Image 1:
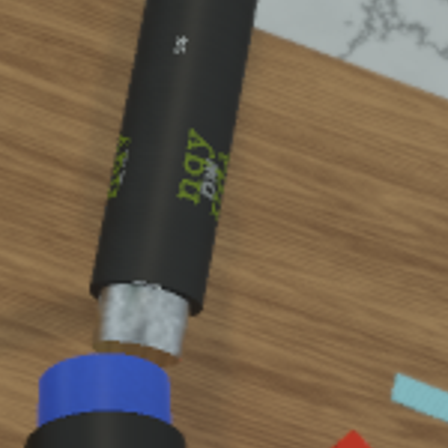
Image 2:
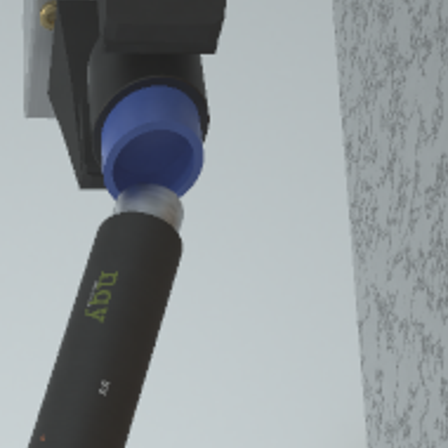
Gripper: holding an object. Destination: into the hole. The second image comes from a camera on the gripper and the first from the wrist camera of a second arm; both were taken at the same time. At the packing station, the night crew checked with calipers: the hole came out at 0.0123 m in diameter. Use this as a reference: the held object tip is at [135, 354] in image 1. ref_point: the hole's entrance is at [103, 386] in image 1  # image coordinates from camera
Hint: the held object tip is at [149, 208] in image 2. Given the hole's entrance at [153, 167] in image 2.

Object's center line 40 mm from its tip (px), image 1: [194, 38]
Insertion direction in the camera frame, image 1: [0.00, 0.91, -0.42]
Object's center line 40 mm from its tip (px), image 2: [79, 437]
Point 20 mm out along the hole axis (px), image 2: [162, 264]
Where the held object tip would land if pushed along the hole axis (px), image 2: [148, 189]
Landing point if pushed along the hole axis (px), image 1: [136, 386]

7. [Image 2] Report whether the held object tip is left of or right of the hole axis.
Left

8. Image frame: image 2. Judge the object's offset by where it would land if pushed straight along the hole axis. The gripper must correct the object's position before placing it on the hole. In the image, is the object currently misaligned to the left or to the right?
To the left

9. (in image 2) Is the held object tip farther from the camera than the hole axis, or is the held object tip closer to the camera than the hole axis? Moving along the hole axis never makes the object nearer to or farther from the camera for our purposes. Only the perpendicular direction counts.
Farther

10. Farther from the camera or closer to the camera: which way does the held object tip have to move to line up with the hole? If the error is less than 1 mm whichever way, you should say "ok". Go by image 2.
Closer

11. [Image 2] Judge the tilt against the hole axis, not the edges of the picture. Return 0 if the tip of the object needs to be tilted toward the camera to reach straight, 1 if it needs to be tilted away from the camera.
1

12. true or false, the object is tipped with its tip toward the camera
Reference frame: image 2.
true

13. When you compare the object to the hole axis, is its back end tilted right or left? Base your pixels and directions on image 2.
Left
